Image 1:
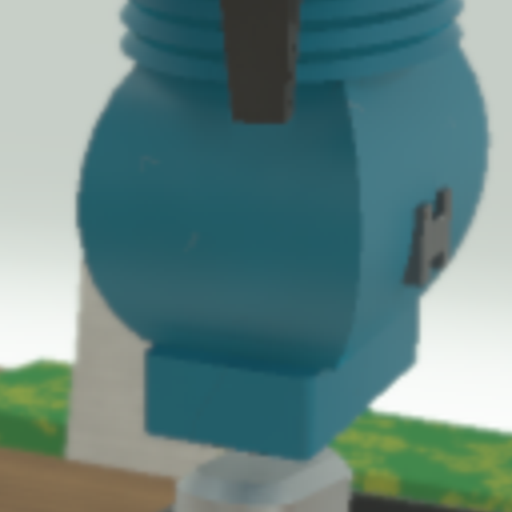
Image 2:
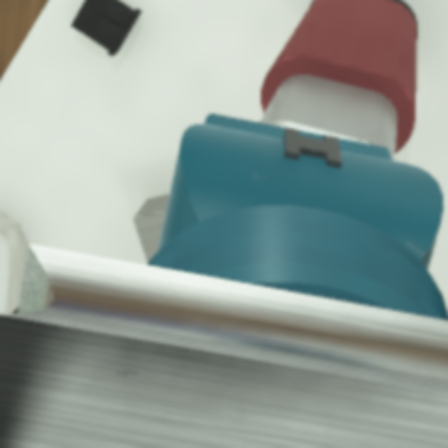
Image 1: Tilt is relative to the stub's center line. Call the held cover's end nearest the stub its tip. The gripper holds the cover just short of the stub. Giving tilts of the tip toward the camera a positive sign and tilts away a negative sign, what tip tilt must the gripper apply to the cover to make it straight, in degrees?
+10°

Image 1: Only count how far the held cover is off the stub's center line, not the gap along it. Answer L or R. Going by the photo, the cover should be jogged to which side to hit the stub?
L

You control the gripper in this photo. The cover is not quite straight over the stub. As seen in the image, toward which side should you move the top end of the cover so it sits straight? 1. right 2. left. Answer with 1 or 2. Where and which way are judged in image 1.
1

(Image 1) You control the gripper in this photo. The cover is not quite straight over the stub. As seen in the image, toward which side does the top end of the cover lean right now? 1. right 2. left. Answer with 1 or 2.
2

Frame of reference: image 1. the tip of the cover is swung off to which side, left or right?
right

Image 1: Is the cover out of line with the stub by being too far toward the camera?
No

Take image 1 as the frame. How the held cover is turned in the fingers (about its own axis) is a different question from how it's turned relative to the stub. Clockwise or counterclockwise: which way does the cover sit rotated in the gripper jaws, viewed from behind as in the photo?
Clockwise

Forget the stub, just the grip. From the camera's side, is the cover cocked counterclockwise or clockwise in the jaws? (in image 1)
clockwise
